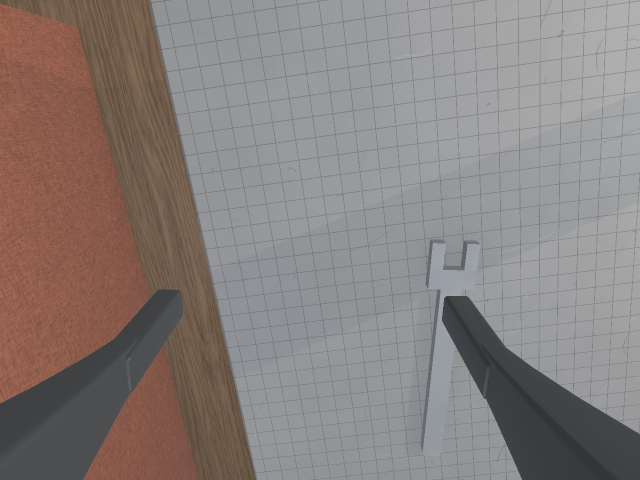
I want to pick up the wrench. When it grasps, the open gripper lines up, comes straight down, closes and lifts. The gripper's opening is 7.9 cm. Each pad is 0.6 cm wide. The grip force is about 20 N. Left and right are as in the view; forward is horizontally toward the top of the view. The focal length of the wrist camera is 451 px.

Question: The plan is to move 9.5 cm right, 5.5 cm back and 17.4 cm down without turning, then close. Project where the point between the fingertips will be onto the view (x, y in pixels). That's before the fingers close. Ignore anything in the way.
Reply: (452, 270)

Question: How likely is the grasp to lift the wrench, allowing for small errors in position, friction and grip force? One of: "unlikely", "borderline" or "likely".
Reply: likely

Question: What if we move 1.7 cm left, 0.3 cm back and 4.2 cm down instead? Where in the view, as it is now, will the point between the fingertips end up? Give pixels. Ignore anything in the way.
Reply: (271, 266)

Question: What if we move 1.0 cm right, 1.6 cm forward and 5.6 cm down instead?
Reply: (338, 212)
